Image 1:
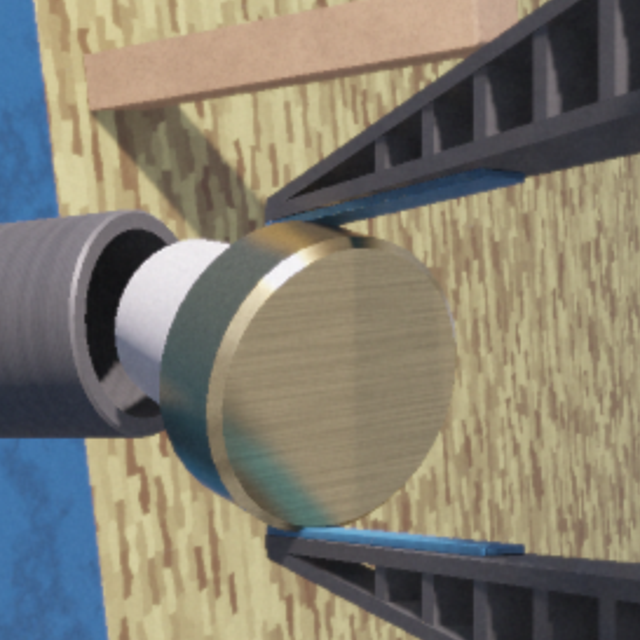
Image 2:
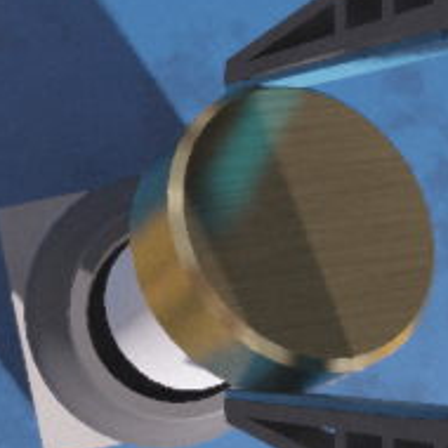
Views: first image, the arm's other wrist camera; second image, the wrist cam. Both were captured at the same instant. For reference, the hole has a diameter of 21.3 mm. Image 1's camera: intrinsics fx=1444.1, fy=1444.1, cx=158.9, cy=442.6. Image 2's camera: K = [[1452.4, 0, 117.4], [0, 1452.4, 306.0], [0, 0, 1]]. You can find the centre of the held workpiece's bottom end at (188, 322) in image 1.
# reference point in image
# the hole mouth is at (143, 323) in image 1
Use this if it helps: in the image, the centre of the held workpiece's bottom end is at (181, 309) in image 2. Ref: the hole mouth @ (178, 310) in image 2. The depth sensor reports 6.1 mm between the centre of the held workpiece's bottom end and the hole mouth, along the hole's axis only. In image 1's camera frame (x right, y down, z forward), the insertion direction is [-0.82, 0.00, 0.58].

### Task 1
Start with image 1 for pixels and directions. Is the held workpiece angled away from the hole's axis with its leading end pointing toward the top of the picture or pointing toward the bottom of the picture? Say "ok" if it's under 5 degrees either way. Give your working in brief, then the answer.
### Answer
Leading end at (188, 322)
20 mm back along its center line: (292, 368)
If it were straight, that would be at (351, 313)
The difference has a component of 50.8 px toward the bottom of the picture
At about 10.02 px/mm, that's 50.8 / 10.02 = 5.1 mm
Its back end leans asin(5.1 / 20) = 15° that way, so its leading end points toward the top of the picture
Answer: Up
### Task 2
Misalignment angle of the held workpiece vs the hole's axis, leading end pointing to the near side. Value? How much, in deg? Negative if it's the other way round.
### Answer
-25
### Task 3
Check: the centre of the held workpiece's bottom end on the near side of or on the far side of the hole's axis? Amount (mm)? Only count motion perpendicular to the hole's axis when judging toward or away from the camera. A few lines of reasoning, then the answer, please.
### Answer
Leading end at (188, 322), hole at (143, 323)
Gap along the axis ≈ 6.1 mm
Pushed straight in, it lands at (143, 325)
Its miss has a component of 0.2 px to the near side
Scale that way ≈ 5.21 px/mm
Offset = 0.2 / 5.21 = 0.0 mm
Answer: 0.0 mm
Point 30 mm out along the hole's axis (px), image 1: (386, 309)
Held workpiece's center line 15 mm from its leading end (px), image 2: (244, 266)
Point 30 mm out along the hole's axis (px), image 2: (194, 311)
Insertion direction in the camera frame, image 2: [-0.01, 0.00, 1.00]
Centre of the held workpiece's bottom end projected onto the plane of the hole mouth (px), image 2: (178, 309)
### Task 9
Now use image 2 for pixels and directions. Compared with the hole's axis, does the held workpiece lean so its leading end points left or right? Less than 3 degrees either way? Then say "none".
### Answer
Left
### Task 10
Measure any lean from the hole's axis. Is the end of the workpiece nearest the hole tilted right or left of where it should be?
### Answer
left
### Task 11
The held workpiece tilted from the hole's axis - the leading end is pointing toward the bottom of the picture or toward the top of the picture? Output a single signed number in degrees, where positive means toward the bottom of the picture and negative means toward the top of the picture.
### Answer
17
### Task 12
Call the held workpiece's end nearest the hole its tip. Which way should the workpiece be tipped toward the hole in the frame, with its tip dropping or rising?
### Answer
rising
